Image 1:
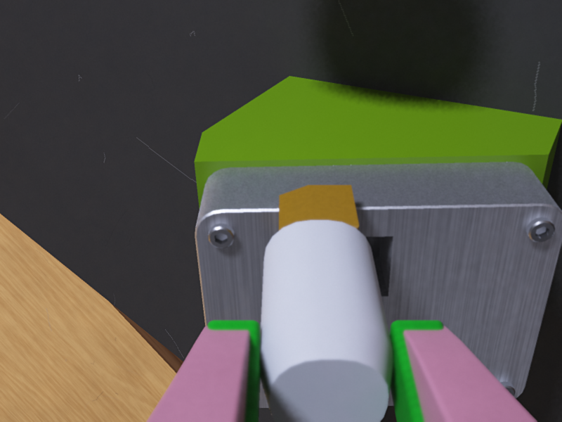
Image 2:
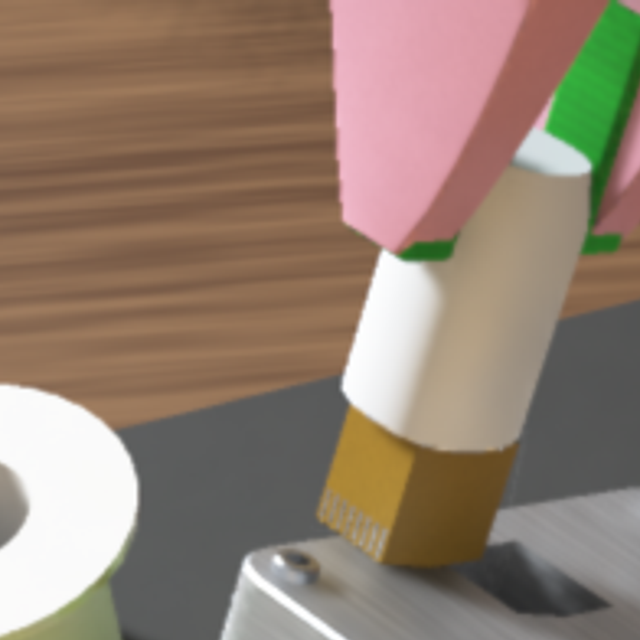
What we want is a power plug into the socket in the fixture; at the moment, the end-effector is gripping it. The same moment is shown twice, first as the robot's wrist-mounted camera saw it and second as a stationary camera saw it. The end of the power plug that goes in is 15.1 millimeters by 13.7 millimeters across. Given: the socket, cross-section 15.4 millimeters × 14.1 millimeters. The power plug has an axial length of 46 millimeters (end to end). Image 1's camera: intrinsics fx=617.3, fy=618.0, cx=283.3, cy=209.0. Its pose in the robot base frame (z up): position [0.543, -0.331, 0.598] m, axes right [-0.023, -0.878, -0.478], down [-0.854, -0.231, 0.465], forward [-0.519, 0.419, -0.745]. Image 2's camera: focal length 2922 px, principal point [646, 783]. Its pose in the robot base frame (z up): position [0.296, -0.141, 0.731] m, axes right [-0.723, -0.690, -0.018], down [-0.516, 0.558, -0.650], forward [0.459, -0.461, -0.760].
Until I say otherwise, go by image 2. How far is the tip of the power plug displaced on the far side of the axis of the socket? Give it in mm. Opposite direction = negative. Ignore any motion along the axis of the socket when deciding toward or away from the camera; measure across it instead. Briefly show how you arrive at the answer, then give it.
Image 2: tip at [392, 534], socket at [524, 581]
Image 1: tip at [314, 217], socket at [356, 267]
Let g be the gap along the axis, d the offset away from image 2's camera, and s the offset to the right in image 2
s ≈ -15.4 mm
In image 2 it looks 0.1 mm out along the axis: 0.92 g + 0.4 d + 0.01 s = 0.1
In image 1 it looks -6.6 mm across the axis (right is positive): 0.9 d + 0.45 s = -6.6
Solving: g = 0.1 mm, d = 0.4 mm
Answer: 0.4

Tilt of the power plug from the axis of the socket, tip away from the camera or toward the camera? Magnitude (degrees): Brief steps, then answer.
If it were straight, the power plug would be seen about 66° from end-on
It's seen about 66° from end-on
Its rear end leans 66 - 66 = 0°
Answer: 0°

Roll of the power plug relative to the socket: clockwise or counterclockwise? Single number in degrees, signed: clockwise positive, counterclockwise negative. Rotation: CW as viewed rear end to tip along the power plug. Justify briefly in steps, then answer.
Across its tip, its midline runs from [346, 502] to [438, 568]
Matched to the socket, that would run from [345, 502] to [439, 567]
So it's rolled about 1° clockwise
Answer: 1
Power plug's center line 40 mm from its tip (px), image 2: [498, 197]
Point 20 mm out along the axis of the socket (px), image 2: [579, 419]
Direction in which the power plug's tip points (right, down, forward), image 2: [-0.31, 0.84, 0.45]
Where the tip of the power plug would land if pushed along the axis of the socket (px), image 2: [391, 536]
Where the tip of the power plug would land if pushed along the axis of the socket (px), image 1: [314, 217]

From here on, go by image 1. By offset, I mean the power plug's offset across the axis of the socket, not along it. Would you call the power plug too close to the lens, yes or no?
Yes

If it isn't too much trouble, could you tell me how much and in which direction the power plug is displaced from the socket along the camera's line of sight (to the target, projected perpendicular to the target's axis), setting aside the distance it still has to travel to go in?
13.6 mm toward the camera
